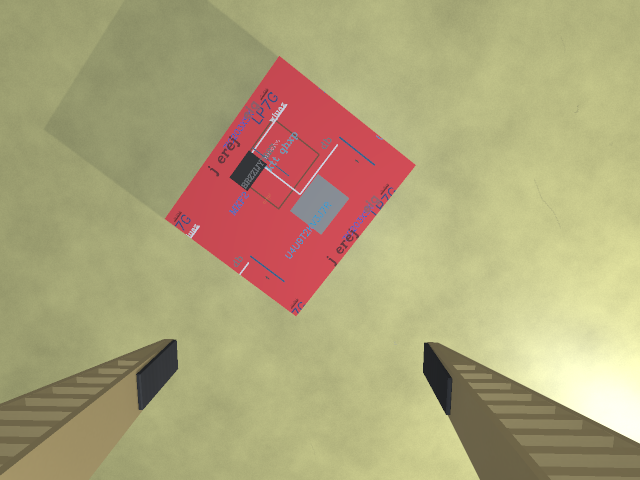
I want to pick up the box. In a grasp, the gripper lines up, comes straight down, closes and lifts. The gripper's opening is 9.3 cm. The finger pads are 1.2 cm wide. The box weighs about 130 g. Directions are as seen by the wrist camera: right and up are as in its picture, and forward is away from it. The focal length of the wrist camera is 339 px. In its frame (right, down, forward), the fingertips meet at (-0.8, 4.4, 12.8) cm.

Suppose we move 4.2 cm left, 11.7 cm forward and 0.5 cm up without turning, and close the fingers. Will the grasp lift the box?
No

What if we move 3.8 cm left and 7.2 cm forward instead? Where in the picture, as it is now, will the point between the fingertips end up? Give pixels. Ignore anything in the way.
(243, 313)

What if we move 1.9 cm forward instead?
(302, 340)
